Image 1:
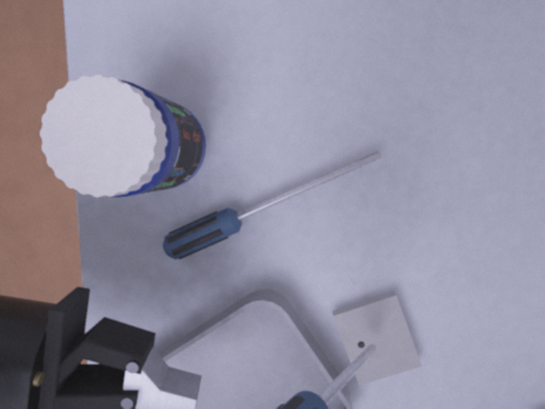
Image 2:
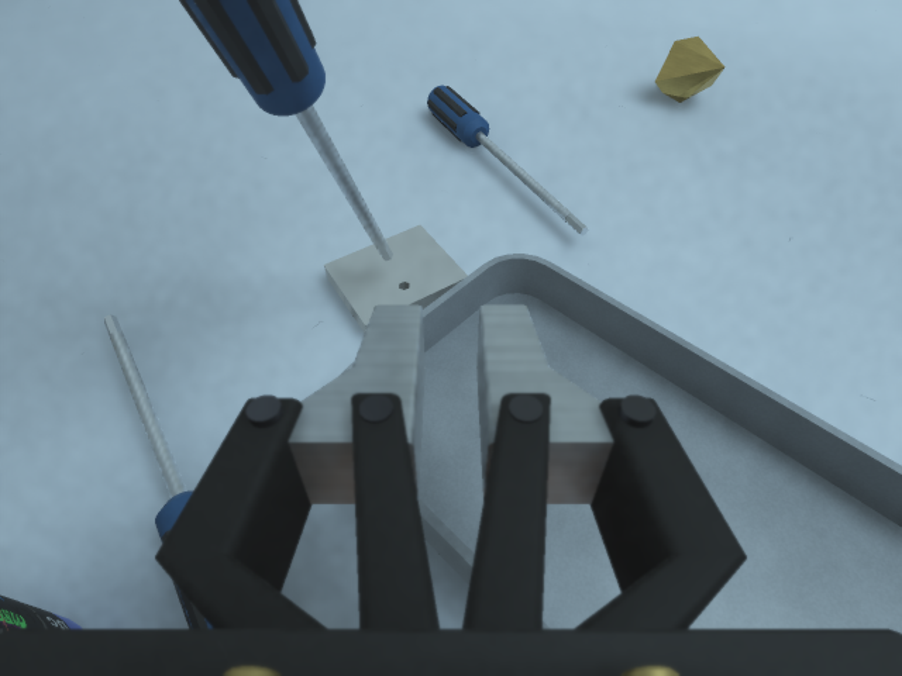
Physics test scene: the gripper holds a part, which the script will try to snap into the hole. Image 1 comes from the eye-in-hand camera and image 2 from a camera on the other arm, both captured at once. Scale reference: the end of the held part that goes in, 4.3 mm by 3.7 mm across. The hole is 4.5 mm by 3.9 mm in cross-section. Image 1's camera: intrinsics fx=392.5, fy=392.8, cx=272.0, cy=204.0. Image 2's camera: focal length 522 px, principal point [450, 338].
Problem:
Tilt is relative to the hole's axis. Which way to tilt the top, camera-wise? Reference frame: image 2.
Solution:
Away from the camera.

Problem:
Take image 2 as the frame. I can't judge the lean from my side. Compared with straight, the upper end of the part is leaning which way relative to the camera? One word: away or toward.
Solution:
toward

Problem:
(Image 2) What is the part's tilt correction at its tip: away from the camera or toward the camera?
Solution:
The tip needs 24° toward the camera.

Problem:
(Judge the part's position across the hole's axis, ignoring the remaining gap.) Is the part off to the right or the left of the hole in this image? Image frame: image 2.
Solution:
The left

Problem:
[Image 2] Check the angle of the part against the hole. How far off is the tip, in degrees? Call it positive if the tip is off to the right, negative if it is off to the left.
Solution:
+8°

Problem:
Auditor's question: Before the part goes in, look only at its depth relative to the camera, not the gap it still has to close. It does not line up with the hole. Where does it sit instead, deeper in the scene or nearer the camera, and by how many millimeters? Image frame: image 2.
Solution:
Deeper in the scene, 4.3 mm

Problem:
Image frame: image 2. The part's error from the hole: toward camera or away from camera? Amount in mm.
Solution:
Away from camera, 4.3 mm.

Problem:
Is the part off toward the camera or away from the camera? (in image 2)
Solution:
away from the camera
